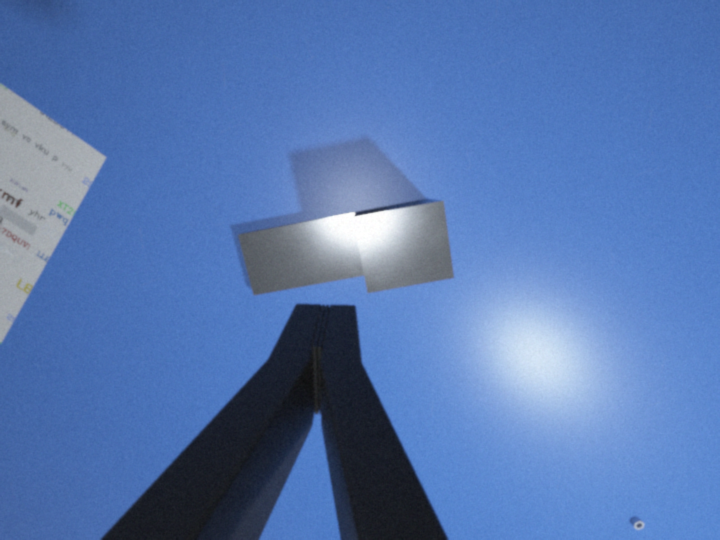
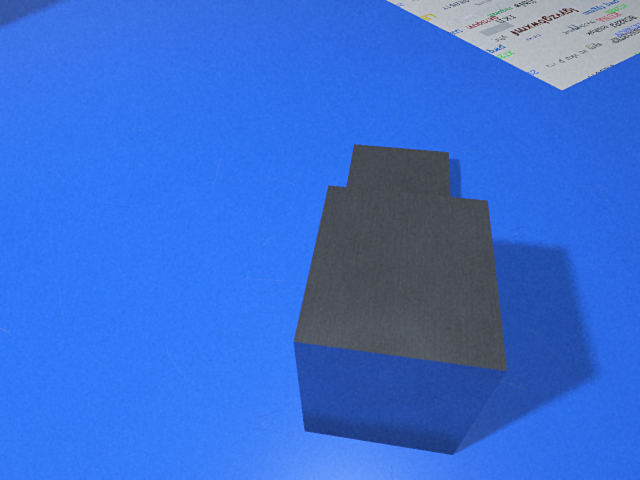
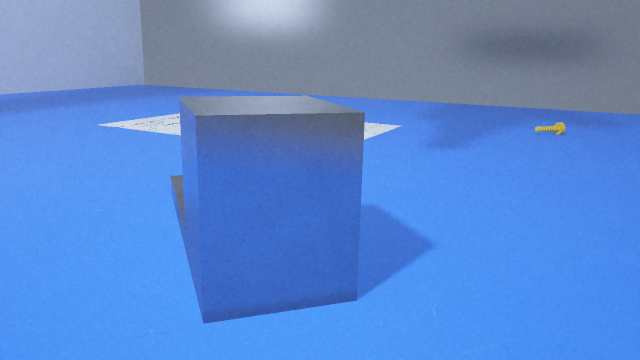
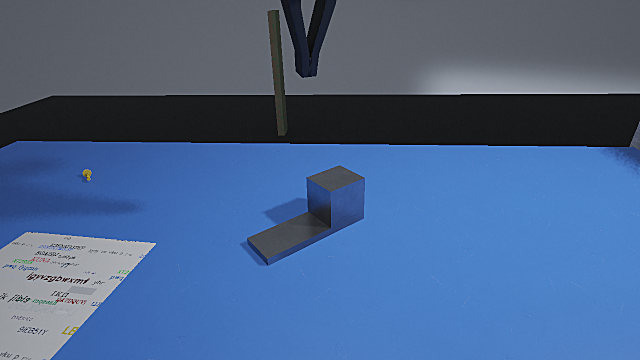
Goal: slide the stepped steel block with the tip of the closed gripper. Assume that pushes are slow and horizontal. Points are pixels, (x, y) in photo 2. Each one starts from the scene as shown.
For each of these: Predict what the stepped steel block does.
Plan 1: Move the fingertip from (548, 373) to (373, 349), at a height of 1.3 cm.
It slides, and turns clockwise by about 10° (seen from above).
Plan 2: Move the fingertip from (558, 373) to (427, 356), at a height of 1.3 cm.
It slides, and turns clockwise by about 10° (seen from above).
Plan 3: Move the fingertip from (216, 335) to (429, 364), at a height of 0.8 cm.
It slides, and turns counterclockwise by about 30° (seen from above).
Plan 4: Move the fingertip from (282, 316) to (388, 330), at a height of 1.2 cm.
It slides, and turns counterclockwise by about 5° (seen from above).
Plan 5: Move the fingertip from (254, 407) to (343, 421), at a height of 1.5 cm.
It slides, and turns counterclockwise by about 15° (seen from above).
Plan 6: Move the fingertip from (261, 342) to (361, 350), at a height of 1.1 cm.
It slides, and turns counterclockwise by about 15° (seen from above).
